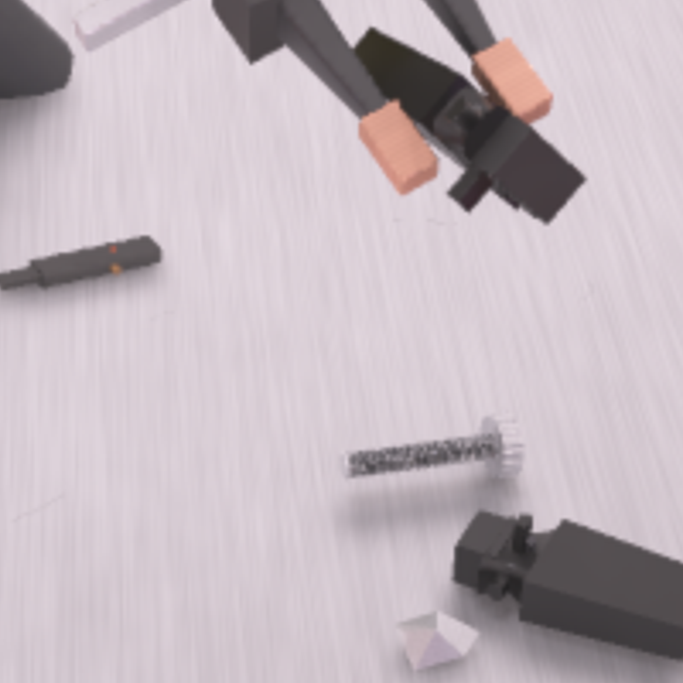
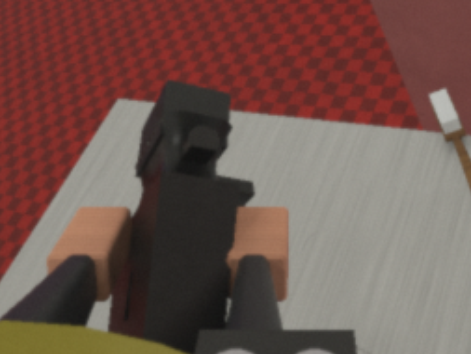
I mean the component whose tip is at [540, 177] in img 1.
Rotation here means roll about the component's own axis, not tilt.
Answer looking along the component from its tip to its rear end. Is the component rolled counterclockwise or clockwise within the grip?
Counterclockwise
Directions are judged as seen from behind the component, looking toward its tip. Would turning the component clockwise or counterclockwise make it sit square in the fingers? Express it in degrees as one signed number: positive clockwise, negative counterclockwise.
-24
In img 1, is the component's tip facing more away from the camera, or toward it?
Toward
